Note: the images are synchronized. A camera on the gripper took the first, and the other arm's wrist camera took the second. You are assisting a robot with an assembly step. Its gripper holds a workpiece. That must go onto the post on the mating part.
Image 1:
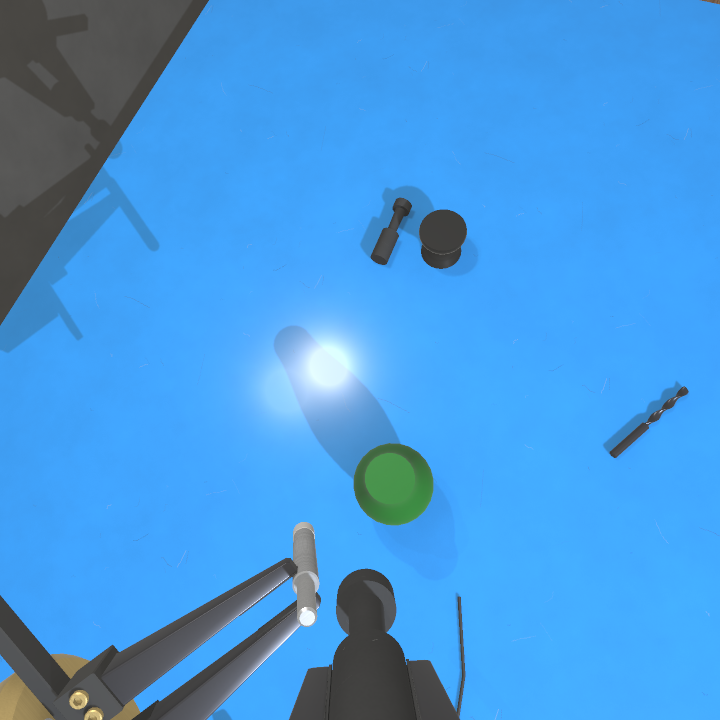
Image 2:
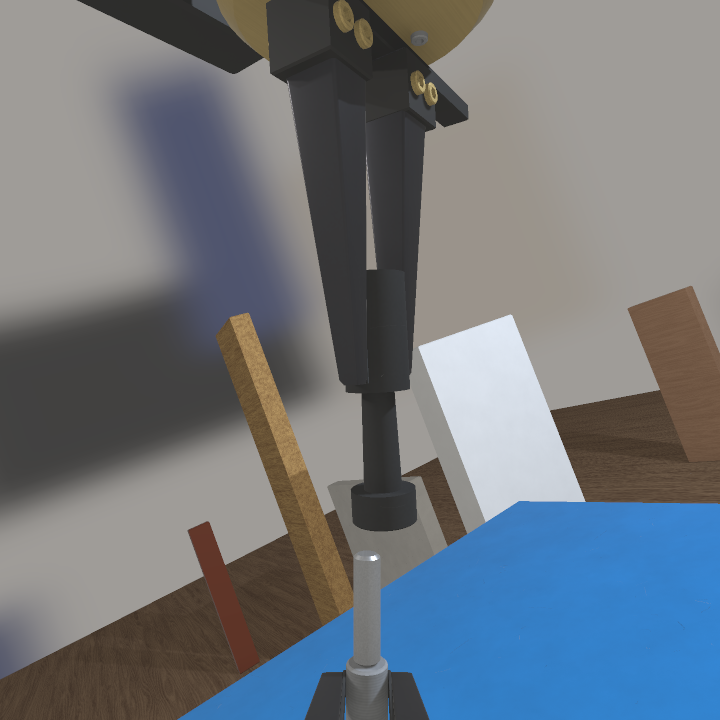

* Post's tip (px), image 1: [307, 618]
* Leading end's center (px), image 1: [365, 596]
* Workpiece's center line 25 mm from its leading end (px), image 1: [367, 639]
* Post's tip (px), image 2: [366, 553]
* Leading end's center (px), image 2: [384, 520]
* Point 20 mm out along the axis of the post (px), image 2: [366, 469]
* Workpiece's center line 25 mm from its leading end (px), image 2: [380, 431]
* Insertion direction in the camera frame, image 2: [0.00, 1.00, -0.06]
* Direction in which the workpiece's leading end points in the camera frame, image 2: [0.05, 1.00, 0.04]
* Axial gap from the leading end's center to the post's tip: 3 mm
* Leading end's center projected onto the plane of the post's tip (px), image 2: [384, 532]
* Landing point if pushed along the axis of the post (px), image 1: [364, 591]
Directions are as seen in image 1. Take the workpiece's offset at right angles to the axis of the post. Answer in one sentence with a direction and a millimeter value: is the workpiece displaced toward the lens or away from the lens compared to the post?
It is displaced 4 mm toward the lens.
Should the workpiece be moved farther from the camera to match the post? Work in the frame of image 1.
Yes
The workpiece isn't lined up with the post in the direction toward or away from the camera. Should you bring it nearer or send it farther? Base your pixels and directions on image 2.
Nearer
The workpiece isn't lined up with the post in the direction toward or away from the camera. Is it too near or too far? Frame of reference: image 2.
Too far
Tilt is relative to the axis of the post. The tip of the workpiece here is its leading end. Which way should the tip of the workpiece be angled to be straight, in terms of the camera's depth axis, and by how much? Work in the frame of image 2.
Toward the camera, 6°
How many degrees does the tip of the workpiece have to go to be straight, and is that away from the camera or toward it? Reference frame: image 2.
6°, toward the camera
